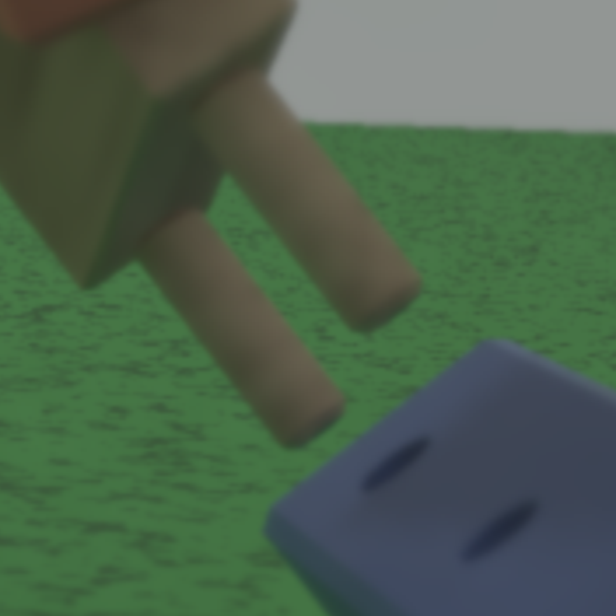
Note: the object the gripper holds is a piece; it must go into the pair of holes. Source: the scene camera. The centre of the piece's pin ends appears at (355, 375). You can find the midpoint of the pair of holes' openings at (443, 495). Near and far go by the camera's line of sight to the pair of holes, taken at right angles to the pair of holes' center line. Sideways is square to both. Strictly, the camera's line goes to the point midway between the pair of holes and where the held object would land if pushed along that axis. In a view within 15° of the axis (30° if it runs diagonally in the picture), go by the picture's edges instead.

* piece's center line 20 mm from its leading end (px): (140, 98)
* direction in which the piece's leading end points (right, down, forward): [0.62, 0.78, -0.05]
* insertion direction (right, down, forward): [0.54, 0.80, 0.26]
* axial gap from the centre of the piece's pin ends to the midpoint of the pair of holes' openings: 8.7 mm
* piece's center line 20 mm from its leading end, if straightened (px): (140, 95)

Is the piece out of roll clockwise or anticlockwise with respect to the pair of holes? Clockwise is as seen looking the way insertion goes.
anticlockwise

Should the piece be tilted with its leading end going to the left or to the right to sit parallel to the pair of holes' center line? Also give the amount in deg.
0°

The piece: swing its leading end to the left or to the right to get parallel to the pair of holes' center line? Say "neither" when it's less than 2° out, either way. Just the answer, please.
neither

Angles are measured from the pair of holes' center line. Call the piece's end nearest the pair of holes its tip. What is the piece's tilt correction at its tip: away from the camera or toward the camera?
The tip needs 19° away from the camera.

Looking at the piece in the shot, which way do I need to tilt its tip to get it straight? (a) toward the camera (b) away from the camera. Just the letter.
b
